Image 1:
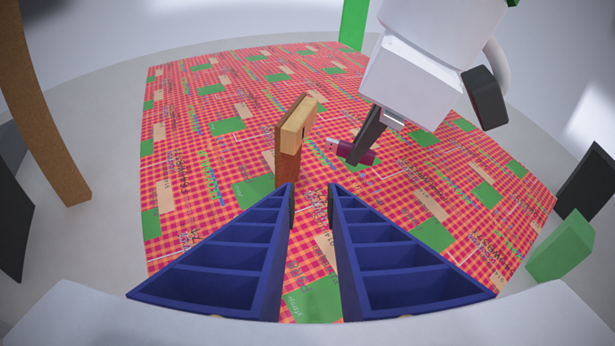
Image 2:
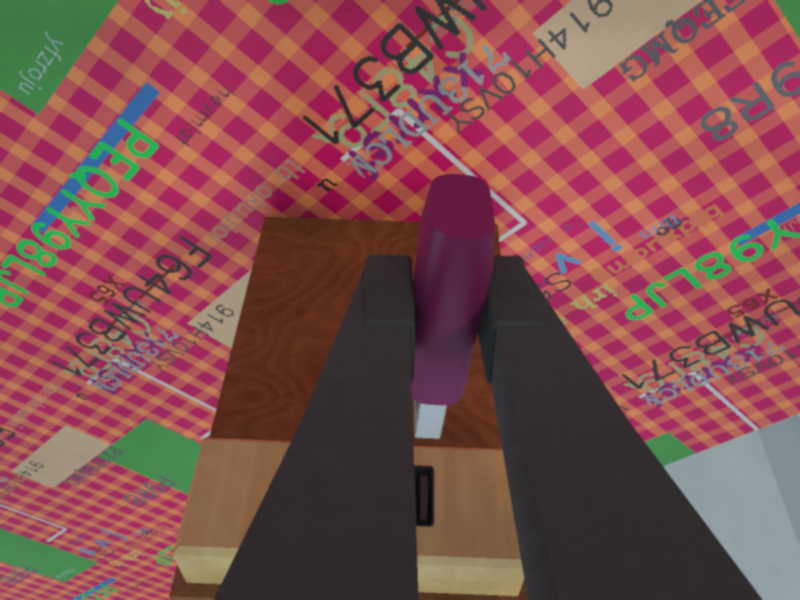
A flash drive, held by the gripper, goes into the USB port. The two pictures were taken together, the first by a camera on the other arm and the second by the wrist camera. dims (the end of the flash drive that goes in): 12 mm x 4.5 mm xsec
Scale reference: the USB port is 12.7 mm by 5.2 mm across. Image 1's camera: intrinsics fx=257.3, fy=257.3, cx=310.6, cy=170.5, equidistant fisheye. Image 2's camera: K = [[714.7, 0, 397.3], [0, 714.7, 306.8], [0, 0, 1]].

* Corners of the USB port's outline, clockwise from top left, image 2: (407, 466), (432, 467), (432, 525), (405, 524)
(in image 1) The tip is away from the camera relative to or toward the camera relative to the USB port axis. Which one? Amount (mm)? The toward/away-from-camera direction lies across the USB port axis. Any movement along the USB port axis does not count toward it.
Away, 2 mm
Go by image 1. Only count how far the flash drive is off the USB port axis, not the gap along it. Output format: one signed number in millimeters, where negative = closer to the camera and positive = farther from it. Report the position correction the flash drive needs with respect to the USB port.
-2
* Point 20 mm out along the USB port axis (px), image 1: (323, 138)
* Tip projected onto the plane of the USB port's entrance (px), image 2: (421, 474)
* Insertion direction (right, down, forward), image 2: [-0.01, 0.68, 0.73]
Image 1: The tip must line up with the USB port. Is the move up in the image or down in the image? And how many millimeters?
Up, 4 mm
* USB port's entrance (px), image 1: (303, 133)
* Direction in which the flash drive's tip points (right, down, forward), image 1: [-0.93, -0.32, 0.19]
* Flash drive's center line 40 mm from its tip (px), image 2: (455, 242)
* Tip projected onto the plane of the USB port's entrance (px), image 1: (302, 137)
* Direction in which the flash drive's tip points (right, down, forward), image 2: [-0.07, 0.69, 0.72]
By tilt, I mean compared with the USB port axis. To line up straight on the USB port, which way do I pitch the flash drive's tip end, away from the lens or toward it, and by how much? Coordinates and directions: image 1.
Toward the lens, 2°
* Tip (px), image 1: (325, 143)
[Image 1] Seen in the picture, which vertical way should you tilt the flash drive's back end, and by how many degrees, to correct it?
Up, 3°
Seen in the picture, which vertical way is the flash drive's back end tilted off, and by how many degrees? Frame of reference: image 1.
Down, 3°
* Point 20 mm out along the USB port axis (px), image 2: (423, 440)
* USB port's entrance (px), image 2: (419, 495)
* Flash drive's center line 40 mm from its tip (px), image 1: (367, 157)
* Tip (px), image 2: (426, 410)
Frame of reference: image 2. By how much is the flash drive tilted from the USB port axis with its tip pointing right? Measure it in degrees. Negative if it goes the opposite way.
-3
